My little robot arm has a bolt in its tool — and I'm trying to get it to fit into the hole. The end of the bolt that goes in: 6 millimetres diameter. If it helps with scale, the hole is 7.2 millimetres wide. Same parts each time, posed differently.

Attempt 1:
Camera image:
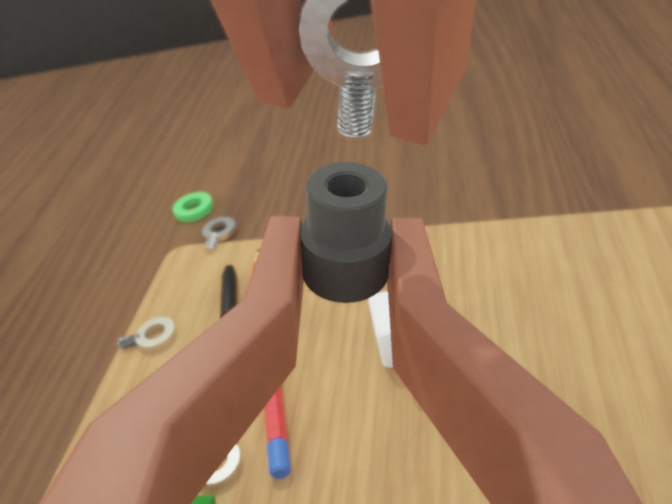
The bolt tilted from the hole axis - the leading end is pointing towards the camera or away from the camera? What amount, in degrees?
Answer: away, 4°
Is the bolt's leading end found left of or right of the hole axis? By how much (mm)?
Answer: right, 1.2 mm
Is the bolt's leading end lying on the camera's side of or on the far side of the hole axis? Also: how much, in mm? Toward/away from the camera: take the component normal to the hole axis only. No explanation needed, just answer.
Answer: far side, 2.3 mm
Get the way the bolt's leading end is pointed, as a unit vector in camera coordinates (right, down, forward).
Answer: [-0.05, 0.69, 0.73]

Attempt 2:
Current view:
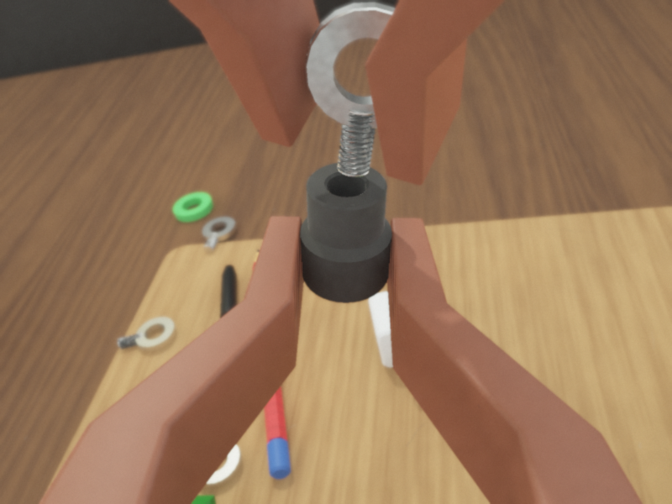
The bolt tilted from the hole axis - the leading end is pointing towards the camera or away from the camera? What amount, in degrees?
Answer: towards, 7°
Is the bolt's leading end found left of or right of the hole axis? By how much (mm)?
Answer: right, 1.1 mm
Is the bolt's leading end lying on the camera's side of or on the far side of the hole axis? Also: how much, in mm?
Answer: far side, 0.9 mm
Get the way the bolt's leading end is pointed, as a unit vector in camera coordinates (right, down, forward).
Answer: [-0.10, 0.81, 0.58]

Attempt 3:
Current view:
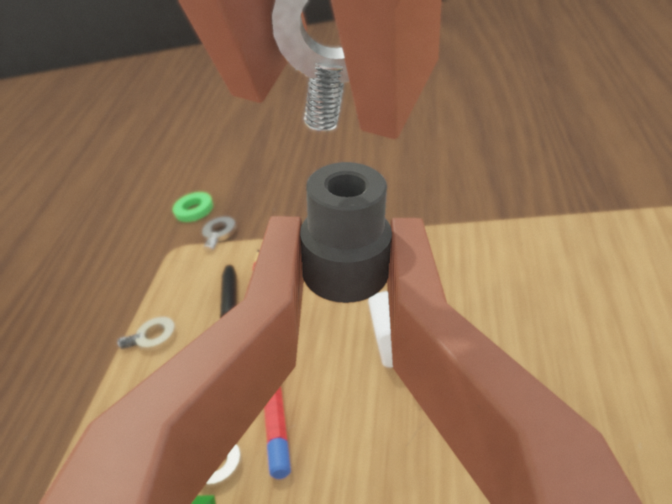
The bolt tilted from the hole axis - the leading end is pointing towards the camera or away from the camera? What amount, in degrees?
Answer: away, 2°
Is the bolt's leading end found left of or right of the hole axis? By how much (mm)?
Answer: left, 4.6 mm
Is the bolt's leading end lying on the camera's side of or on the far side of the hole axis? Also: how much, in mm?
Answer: far side, 3.7 mm
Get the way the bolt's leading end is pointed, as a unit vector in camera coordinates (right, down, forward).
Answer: [-0.14, 0.71, 0.69]

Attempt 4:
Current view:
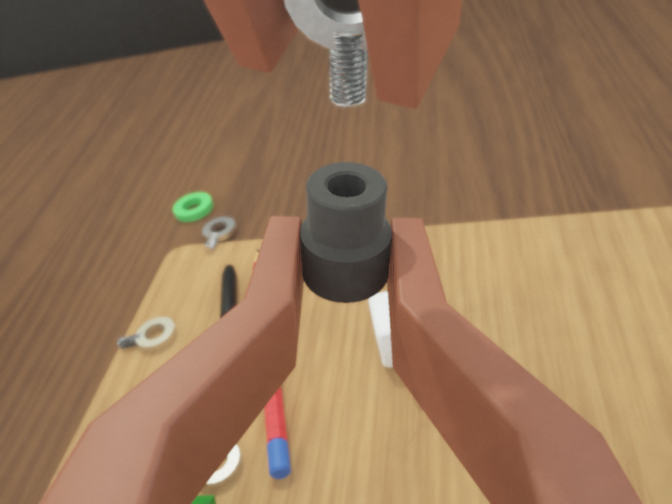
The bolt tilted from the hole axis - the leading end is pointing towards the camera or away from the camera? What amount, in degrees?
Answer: 0°
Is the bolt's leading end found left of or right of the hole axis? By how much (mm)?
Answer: 0.0 mm
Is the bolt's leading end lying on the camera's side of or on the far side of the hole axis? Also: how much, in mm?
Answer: 0.0 mm
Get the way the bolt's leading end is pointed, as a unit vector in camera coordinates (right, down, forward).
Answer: [0.00, 0.74, 0.67]

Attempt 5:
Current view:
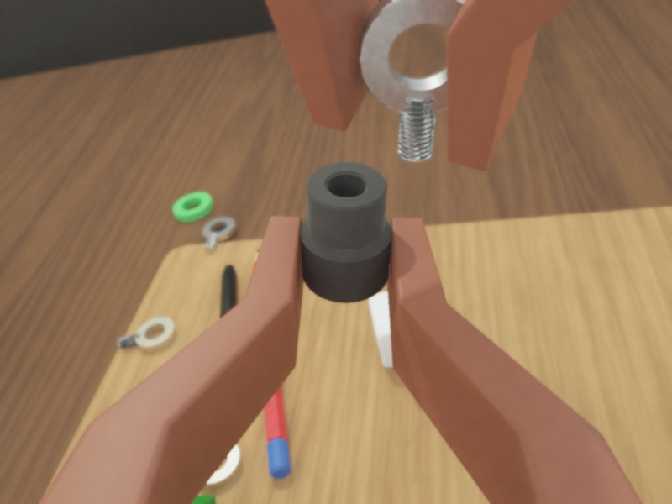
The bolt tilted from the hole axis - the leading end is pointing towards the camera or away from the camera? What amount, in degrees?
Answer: away, 1°
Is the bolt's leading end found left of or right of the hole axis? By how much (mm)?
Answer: right, 11.8 mm
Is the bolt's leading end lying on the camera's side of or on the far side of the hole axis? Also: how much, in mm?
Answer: far side, 1.4 mm
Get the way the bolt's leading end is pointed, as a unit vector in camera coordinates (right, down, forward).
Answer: [0.02, 0.73, 0.69]

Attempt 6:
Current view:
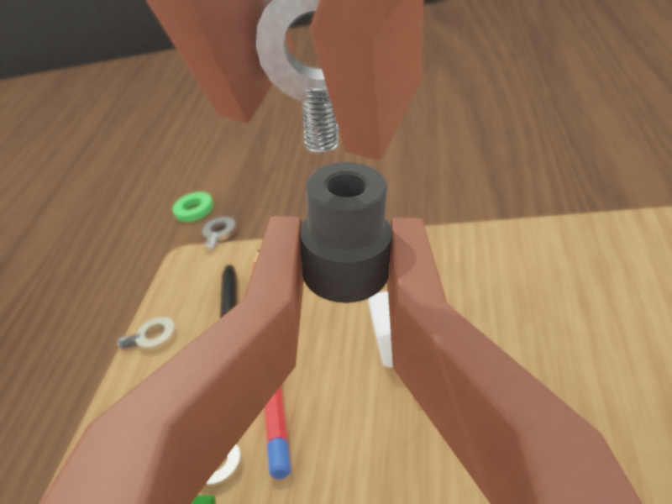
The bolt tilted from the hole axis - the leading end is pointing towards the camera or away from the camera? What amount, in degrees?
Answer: 0°
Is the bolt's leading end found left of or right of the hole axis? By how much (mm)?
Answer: left, 4.5 mm
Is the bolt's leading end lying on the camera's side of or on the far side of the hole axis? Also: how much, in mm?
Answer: far side, 1.4 mm
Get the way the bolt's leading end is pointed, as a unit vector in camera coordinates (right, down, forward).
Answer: [0.00, 0.74, 0.67]

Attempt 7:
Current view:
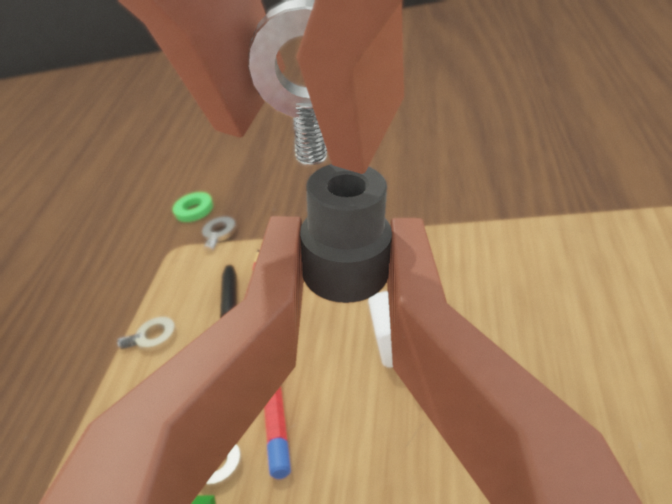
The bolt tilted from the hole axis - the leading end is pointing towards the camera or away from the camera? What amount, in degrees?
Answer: 0°
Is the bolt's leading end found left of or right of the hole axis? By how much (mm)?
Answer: left, 6.5 mm
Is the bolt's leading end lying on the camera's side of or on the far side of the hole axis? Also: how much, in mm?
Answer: far side, 6.3 mm
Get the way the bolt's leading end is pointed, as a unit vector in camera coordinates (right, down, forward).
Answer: [0.00, 0.74, 0.67]

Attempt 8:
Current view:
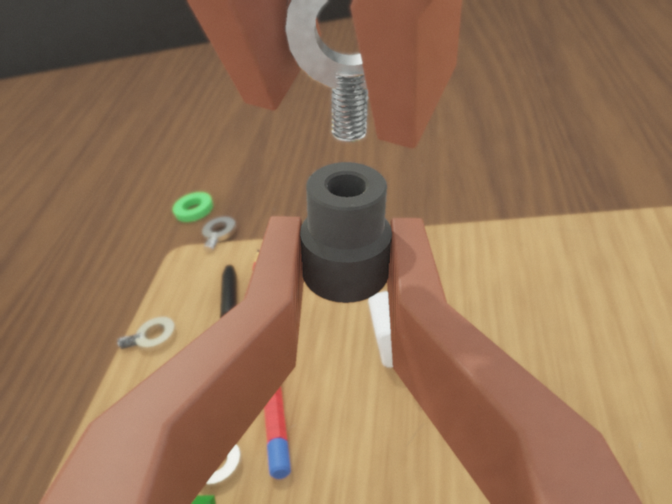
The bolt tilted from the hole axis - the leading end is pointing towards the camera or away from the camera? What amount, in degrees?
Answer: 0°
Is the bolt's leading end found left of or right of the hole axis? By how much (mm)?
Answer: right, 0.3 mm
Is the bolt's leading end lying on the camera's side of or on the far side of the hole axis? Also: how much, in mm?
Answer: camera's side, 0.2 mm
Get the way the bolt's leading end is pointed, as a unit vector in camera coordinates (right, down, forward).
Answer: [0.00, 0.74, 0.67]
